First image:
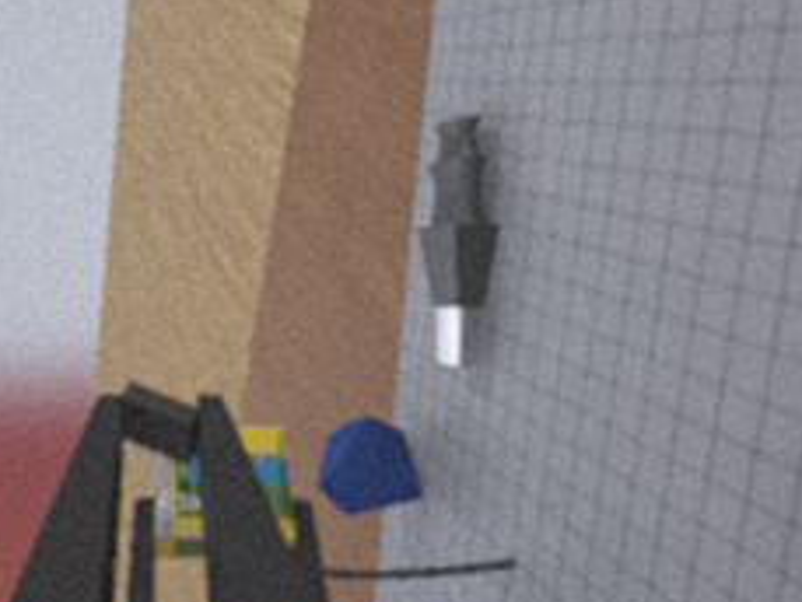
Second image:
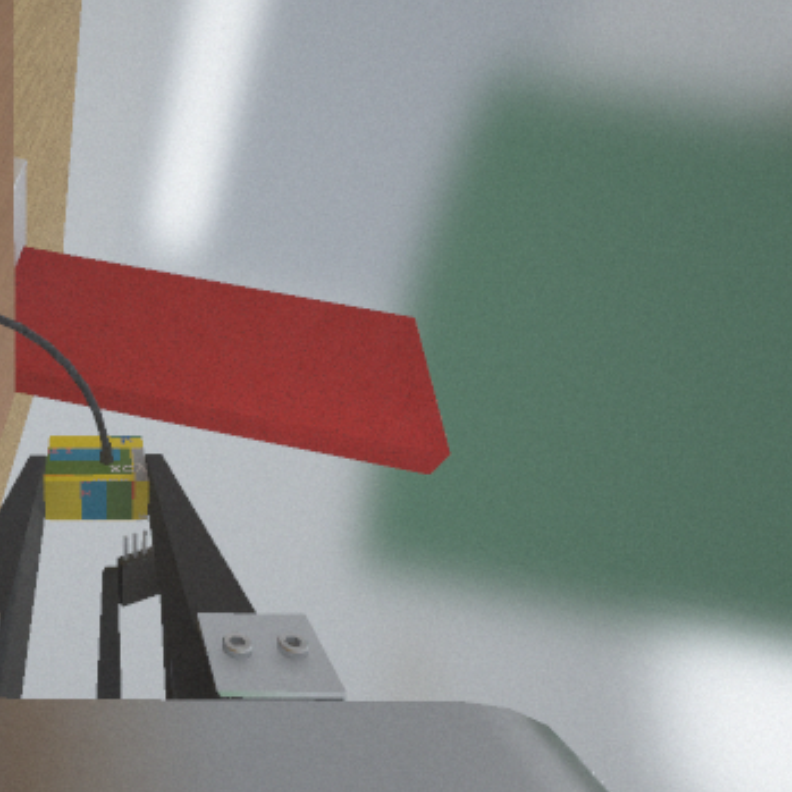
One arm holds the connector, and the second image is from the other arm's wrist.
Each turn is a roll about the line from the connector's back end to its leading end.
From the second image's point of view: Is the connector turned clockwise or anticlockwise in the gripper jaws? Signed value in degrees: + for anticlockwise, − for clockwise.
24.4
